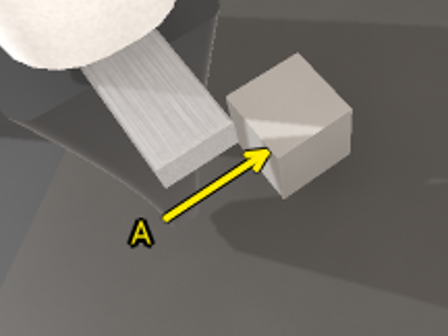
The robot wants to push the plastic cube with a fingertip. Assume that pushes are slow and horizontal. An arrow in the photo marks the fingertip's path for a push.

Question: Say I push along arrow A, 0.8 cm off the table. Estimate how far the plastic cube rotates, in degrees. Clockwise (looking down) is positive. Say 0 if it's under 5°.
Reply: 0
